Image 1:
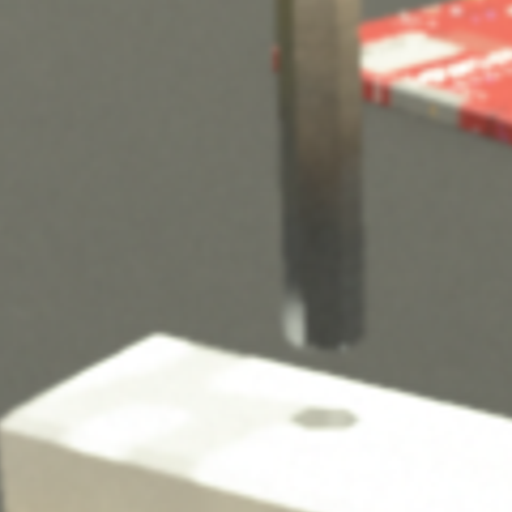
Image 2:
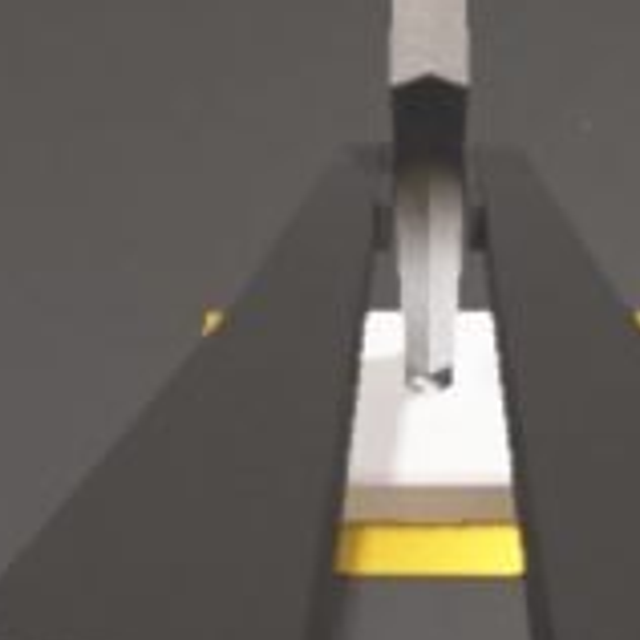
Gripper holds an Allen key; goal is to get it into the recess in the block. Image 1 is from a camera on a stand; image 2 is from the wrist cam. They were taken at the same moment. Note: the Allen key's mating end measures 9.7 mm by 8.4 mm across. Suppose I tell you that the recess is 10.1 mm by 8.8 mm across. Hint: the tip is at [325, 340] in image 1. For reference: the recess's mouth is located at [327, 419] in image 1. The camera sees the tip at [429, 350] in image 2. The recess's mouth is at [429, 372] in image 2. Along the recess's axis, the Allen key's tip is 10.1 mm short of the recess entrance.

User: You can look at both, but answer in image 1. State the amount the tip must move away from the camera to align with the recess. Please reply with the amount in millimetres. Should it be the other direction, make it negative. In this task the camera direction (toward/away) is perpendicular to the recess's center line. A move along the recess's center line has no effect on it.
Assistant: 0.0
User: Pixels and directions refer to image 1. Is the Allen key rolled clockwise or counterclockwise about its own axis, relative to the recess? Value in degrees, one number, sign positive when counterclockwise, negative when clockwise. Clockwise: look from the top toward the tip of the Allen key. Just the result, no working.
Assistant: 0
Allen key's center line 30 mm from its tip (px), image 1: [319, 88]
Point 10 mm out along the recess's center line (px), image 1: [325, 341]
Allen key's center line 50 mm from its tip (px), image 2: [429, 200]
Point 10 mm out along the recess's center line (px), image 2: [429, 350]
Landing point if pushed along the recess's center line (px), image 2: [429, 372]
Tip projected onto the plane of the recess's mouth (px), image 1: [326, 419]
